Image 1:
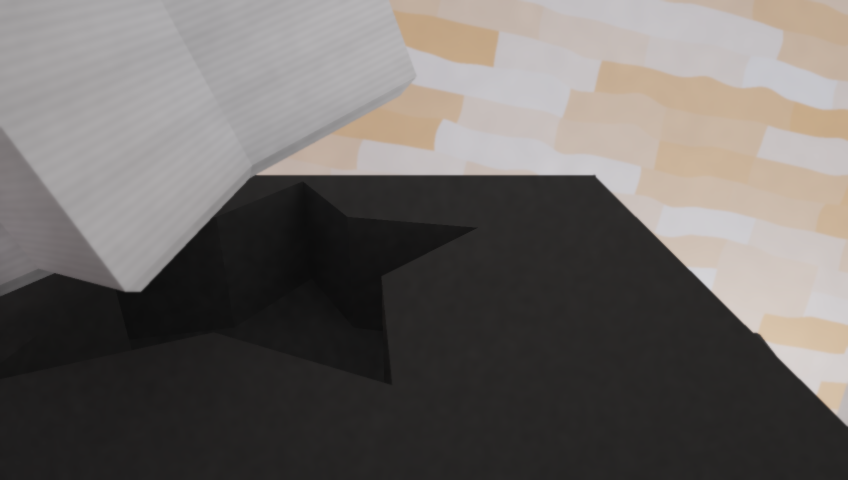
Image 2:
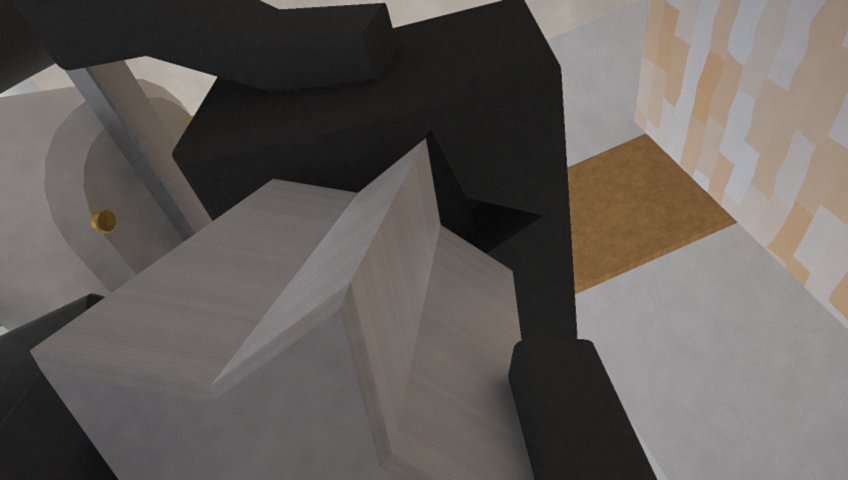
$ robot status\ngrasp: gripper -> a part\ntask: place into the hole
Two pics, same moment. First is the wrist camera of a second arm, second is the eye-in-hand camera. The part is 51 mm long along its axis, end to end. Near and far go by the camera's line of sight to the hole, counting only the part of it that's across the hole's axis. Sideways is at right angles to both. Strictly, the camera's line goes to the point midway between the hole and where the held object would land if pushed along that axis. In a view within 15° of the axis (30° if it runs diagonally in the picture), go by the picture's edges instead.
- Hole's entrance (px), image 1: (258, 256)
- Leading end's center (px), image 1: (165, 191)
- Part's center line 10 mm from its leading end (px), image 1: (84, 66)
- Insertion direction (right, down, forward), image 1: [0.00, 0.91, 0.42]
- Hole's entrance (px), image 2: (418, 239)
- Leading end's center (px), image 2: (381, 258)
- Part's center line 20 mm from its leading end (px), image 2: (354, 319)
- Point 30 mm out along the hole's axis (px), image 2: (424, 383)
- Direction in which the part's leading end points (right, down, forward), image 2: [0.12, -0.36, 0.92]
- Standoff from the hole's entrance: 8 mm
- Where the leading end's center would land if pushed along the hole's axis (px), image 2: (382, 225)
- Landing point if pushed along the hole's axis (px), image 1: (184, 285)
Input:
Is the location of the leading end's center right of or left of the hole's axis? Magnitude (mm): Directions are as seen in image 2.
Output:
6 mm left
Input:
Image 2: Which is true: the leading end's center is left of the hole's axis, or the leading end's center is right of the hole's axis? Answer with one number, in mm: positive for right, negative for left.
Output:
-6
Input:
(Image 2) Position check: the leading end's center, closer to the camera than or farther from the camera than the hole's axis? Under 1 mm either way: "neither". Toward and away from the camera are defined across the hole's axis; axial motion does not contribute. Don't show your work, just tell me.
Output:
Closer
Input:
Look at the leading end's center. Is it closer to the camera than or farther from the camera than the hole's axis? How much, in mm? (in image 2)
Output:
3 mm closer
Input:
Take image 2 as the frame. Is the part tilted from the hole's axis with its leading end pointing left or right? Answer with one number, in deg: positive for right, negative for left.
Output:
+8
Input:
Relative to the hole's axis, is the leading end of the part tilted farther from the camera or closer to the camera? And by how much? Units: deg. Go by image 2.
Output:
20° farther
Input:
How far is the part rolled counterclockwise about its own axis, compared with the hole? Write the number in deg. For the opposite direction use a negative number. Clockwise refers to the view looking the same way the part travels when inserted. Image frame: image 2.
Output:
-15
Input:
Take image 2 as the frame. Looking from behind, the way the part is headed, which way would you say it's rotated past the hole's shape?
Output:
Clockwise.
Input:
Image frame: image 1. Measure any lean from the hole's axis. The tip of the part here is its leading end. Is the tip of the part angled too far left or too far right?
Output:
Too far right
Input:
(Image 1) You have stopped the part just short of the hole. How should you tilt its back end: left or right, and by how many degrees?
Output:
Right, 21°
